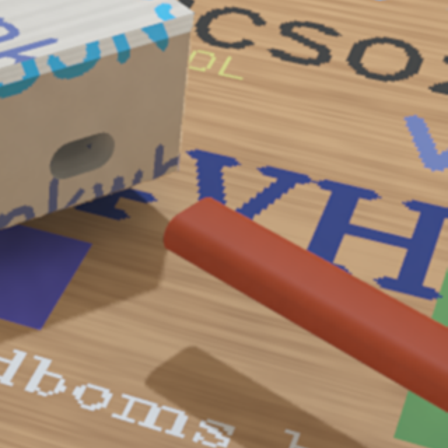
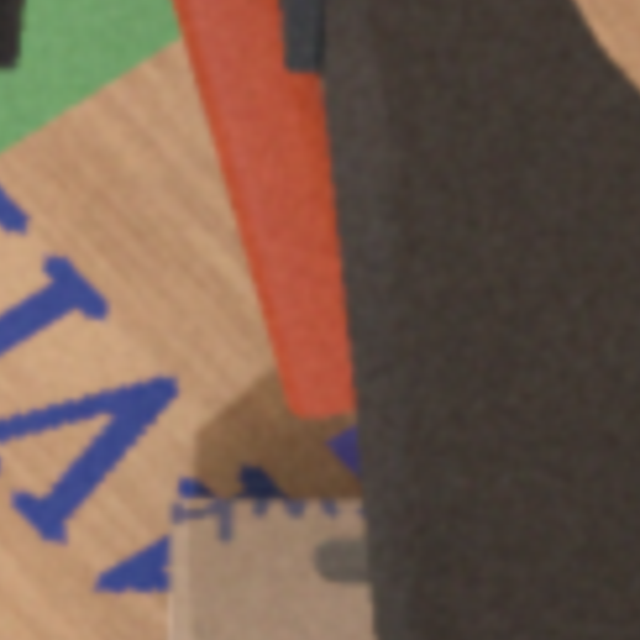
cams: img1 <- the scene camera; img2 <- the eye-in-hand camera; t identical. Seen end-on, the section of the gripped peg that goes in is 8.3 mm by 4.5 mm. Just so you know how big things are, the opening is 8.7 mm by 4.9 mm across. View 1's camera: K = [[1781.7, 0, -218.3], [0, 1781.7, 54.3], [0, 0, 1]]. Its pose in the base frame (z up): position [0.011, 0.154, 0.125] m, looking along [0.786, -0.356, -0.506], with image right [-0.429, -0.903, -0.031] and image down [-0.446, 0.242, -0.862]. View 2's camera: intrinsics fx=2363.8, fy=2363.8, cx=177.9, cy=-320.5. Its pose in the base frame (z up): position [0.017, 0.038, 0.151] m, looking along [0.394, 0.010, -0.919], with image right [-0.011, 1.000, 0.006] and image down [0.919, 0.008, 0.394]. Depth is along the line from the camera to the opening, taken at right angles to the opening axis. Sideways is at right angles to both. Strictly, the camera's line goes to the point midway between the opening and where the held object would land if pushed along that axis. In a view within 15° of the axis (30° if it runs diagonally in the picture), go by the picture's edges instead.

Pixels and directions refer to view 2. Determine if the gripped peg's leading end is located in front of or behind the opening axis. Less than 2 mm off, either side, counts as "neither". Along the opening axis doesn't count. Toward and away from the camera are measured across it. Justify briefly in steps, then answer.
View 2: leading end at (343, 394), opening at (367, 560)
View 1: leading end at (186, 222), opening at (82, 156)
Let g be the gap along the axis, d the offset away from view 2's camera, and s the offset to the right in view 2
s ≈ -2.5 mm
In view 2 it looks 11.2 mm out along the axis: 0.73 g + 0.69 d + 0.01 s = 11.2
In view 1 it looks -2.0 mm across the axis (down is positive): 0.74 d + 0.67 s = -2.0
Solving: g = 15.8 mm, d = -0.4 mm
=> neither

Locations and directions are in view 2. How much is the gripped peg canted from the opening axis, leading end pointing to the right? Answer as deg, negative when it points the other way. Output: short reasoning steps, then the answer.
Leading end at (343, 394)
30 mm back along its center line: (248, 48)
If it were straight, that would be at (360, 41)
The difference has a component of 112.1 px to the left
At about 14.7 px/mm, that's 112.1 / 14.7 = 7.6 mm
Its rear end leans asin(7.6 / 30) = 15° that way, so its leading end points to the right
=> 15
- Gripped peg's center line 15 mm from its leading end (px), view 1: (306, 289)
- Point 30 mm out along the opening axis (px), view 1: (253, 304)
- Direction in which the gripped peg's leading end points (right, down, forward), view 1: [-0.64, -0.39, 0.66]
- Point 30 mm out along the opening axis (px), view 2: (386, 232)
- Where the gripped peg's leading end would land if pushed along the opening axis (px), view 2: (335, 561)
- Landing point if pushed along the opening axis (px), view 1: (101, 148)

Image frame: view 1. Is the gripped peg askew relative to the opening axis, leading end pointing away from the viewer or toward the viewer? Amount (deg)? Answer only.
11° toward

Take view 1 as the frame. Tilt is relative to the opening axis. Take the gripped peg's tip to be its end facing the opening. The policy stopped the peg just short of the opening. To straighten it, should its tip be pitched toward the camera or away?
Its tip should be pitched away from the camera.
